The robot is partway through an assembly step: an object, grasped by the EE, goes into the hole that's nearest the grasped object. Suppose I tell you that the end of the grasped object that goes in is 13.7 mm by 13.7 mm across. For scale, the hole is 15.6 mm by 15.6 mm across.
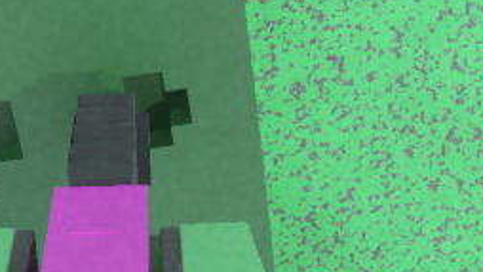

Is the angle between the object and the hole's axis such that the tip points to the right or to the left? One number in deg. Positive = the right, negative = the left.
0

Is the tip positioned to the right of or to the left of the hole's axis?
Left

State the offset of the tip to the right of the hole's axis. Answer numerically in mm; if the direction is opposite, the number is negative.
-6.6

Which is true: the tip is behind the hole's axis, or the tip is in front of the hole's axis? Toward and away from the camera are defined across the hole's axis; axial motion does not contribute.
Behind

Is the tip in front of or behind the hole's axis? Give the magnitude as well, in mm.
1.5 mm behind

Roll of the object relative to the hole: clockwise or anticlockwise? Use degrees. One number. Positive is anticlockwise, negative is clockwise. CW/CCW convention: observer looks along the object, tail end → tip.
-7

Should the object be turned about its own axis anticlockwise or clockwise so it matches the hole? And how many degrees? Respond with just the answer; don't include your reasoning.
7° anticlockwise

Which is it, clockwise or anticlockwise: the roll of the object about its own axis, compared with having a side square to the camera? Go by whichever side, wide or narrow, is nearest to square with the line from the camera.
Anticlockwise

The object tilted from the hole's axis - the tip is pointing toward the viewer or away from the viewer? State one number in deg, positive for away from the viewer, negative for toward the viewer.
0
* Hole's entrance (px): [148, 112]
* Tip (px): [112, 125]
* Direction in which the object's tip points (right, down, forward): [0.00, -0.34, 0.94]

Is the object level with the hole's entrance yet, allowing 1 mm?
No
